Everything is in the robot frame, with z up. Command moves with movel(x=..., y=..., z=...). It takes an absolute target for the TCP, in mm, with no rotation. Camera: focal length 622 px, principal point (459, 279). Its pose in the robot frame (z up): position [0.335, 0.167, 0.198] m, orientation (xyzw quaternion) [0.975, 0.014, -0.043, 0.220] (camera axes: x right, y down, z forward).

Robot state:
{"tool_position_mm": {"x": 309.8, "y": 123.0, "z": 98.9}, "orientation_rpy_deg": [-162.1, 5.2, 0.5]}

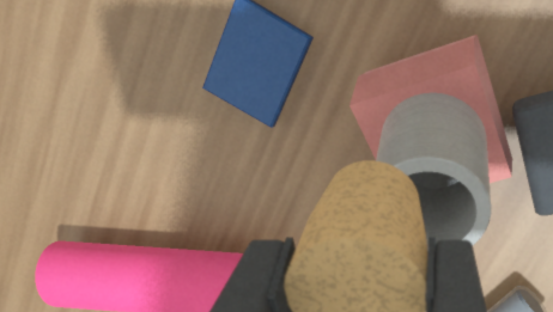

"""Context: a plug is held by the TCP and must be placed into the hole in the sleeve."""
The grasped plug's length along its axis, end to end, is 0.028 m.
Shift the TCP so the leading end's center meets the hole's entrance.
movel(x=317.8, y=112.8, z=75.6)
